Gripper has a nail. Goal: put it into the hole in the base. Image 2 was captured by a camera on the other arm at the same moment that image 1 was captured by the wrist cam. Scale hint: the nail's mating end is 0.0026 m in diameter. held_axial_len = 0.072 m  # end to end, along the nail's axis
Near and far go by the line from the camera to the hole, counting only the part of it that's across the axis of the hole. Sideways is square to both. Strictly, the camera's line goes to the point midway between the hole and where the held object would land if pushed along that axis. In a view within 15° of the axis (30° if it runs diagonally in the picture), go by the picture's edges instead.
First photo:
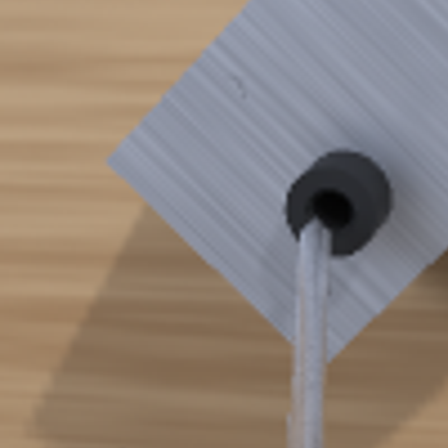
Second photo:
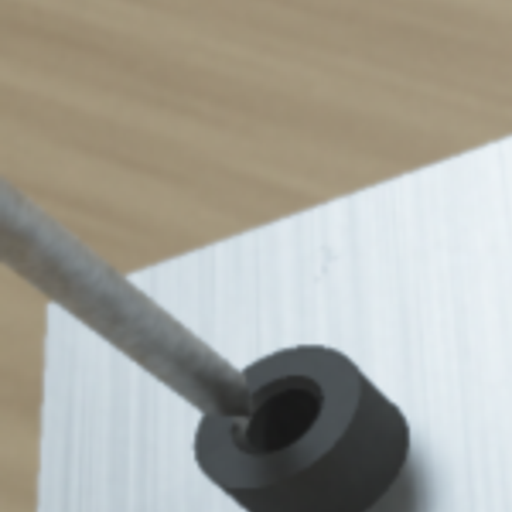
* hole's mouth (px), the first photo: (330, 213)
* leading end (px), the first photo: (315, 218)
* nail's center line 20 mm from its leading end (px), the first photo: (311, 321)
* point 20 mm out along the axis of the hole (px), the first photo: (257, 291)
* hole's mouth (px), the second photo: (277, 415)
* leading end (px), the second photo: (248, 413)
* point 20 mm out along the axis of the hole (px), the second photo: (46, 198)
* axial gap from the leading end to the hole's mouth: 0 mm
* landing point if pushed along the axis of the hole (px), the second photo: (251, 415)
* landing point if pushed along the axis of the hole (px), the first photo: (316, 218)

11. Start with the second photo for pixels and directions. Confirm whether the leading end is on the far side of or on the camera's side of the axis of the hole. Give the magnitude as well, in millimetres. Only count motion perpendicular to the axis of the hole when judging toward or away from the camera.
1 mm to the far side

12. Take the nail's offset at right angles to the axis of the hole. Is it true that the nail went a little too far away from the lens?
Yes

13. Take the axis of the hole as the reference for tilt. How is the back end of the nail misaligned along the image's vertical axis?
Tilted down

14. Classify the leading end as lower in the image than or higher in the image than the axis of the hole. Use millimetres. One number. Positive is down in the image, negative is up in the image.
1

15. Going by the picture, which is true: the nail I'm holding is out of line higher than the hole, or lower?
lower

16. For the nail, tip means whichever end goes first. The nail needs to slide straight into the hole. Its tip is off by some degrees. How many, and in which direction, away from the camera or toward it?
17 degrees, away from the camera.

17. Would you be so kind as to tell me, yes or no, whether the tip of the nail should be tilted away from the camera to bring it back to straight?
No
